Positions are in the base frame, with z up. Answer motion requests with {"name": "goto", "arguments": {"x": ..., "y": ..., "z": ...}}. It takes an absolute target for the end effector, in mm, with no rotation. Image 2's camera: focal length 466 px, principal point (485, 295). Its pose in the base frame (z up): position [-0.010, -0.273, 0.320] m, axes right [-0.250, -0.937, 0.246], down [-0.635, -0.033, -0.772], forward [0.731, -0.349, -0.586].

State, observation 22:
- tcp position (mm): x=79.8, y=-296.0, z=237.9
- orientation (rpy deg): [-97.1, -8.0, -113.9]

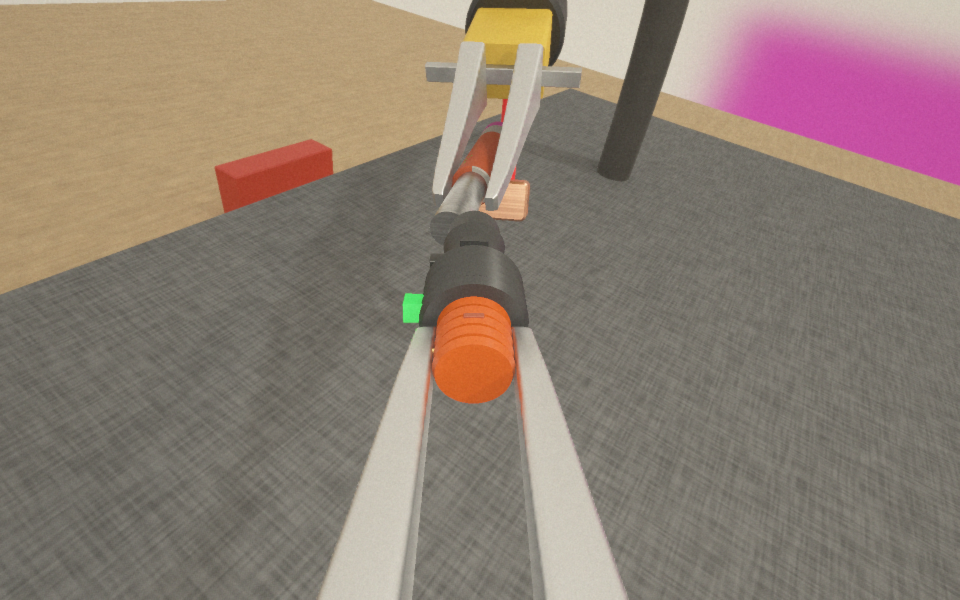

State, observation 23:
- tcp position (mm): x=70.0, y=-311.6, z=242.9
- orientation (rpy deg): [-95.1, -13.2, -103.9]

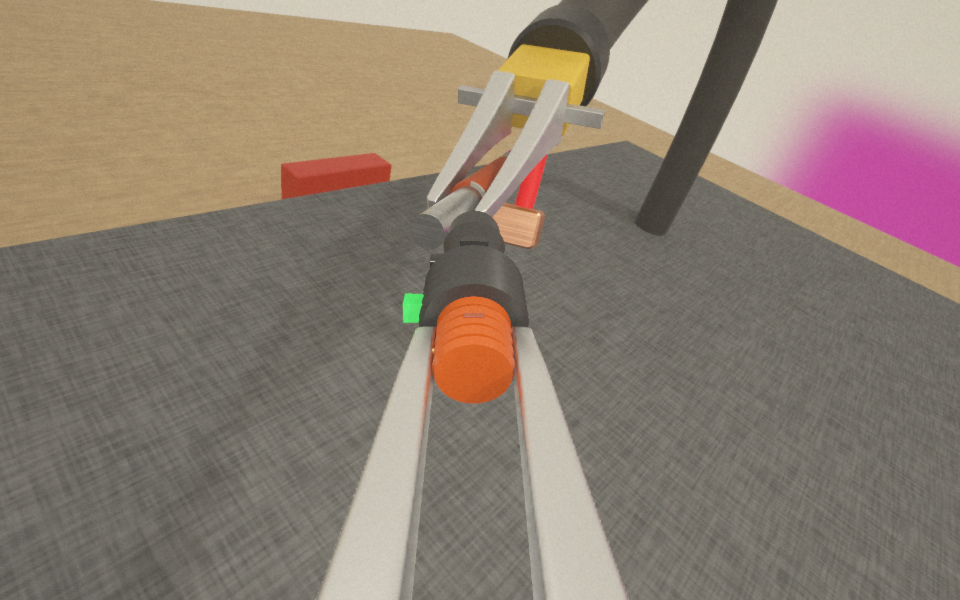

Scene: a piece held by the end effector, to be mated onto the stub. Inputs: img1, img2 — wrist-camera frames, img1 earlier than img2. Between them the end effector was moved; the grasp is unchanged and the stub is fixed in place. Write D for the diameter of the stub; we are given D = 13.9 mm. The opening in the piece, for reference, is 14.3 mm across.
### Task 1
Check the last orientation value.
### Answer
[-95.1, -13.2, -103.9]
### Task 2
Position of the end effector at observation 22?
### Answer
x=79.8, y=-296.0, z=237.9
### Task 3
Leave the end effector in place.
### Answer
{"name": "goto", "arguments": {"x": 70.0, "y": -311.6, "z": 242.9}}
